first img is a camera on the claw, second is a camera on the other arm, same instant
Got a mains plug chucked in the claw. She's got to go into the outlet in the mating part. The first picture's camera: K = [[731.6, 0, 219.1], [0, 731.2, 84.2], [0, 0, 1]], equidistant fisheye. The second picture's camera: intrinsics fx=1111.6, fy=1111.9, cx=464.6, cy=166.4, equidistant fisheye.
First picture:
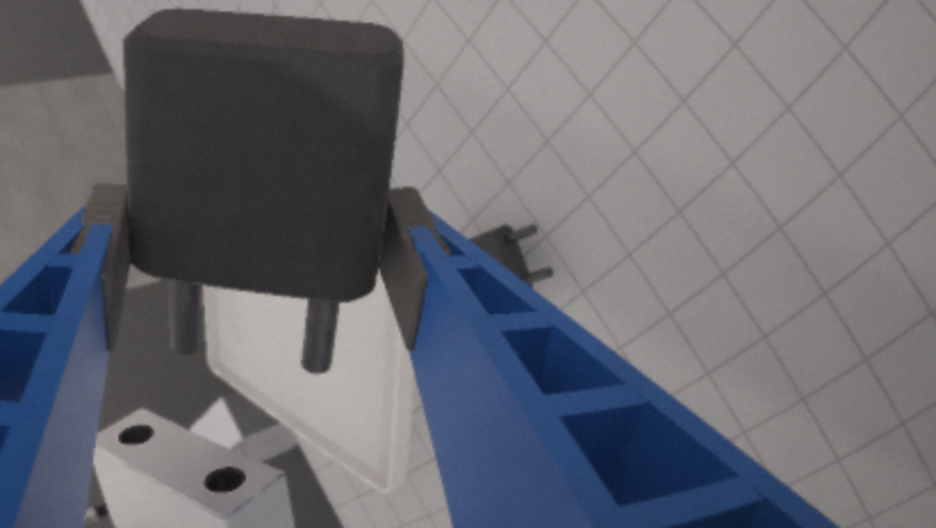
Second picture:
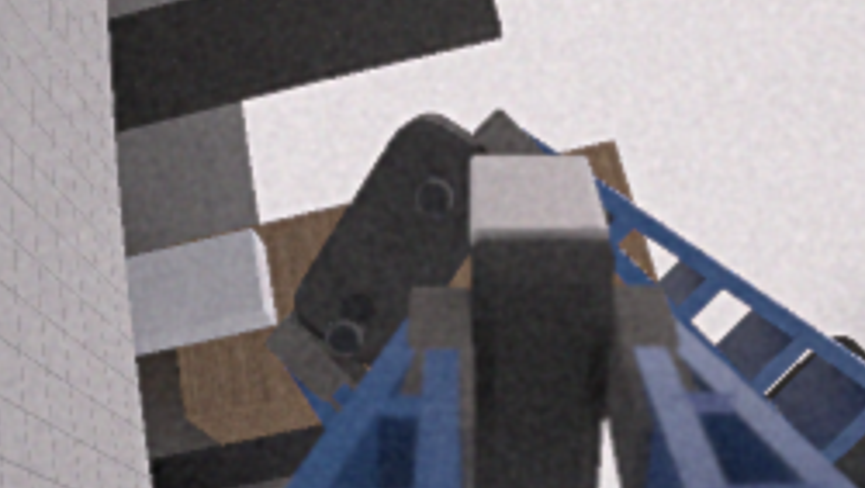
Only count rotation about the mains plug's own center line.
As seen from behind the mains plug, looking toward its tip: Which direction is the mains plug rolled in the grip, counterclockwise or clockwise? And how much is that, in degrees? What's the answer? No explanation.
13° clockwise
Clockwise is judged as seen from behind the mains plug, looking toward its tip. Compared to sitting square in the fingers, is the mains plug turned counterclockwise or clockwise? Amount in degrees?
13° clockwise
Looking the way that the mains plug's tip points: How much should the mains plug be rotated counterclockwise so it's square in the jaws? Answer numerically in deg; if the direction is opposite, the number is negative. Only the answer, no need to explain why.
13
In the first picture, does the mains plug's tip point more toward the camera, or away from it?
Away
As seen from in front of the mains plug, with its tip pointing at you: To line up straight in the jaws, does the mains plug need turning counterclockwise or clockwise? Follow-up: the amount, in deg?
13° clockwise
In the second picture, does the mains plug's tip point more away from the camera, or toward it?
Toward
